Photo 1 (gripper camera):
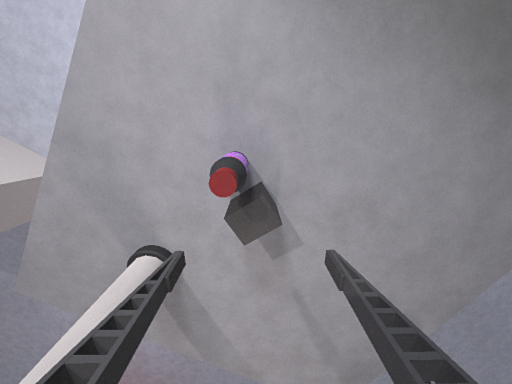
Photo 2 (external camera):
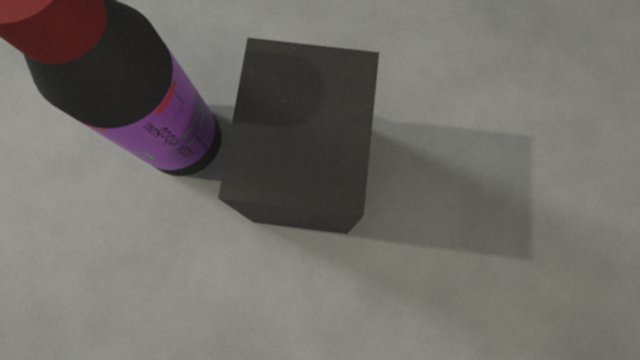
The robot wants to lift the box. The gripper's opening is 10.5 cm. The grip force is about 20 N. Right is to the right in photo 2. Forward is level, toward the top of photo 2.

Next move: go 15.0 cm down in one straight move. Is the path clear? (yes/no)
yes
